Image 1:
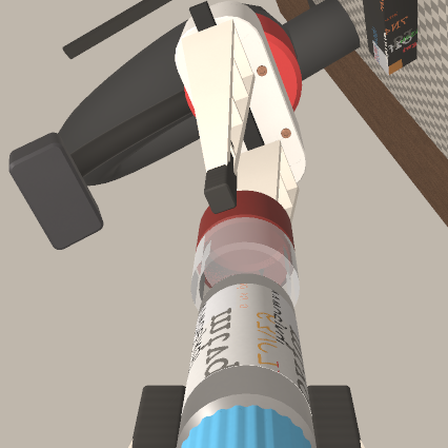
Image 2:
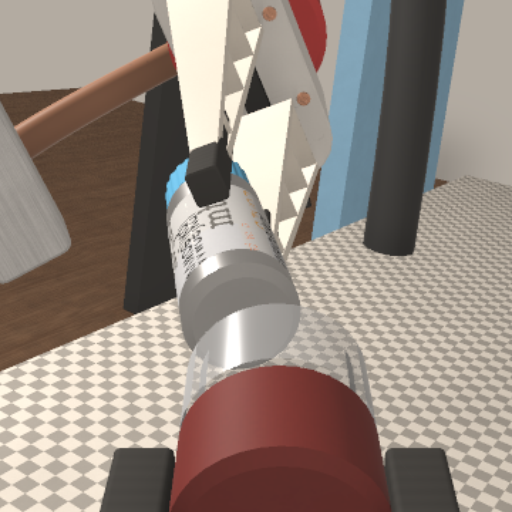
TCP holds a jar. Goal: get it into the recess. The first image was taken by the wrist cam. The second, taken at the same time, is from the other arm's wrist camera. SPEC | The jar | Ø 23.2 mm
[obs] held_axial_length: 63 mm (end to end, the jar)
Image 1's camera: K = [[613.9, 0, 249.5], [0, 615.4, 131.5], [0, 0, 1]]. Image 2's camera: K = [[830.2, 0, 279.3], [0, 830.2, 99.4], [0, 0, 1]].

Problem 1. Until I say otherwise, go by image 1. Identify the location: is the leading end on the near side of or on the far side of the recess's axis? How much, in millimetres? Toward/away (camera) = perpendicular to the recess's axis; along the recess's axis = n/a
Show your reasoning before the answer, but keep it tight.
Image 1: leading end at [246, 315], recess at [245, 289]
Image 2: leading end at [243, 322], recess at [276, 379]
Let g be the gap along the axis, d the offset away from image 1's camera, and s the offset to the right in image 1
s ≈ 0.4 mm
In image 1 it looks 6.0 mm out along the axis: 0.58 g + 0.81 d = 6.0
In image 2 it looks -6.1 mm across the axis (right is positive): 0.94 d + 0.34 s = -6.1
Solving: g = 19.6 mm, d = -6.6 mm
So: 6.6 mm to the near side
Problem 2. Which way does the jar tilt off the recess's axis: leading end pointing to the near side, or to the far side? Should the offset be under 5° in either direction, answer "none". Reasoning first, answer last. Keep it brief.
If it were straight, the jar would be seen about 38° from end-on
It's seen about 27° from end-on
Its tail end leans 38 - 27 = 11° to the near side, so its leading end points to the far side
So: far side
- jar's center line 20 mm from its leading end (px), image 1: [246, 361]
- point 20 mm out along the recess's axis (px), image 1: [245, 338]
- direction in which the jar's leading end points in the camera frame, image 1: [0.00, -0.19, 0.98]
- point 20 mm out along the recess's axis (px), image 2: [275, 308]
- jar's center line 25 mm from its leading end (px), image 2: [226, 260]
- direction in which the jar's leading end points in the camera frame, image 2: [0.19, 0.29, -0.94]
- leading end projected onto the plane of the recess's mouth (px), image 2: [240, 393]
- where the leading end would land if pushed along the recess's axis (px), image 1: [246, 268]
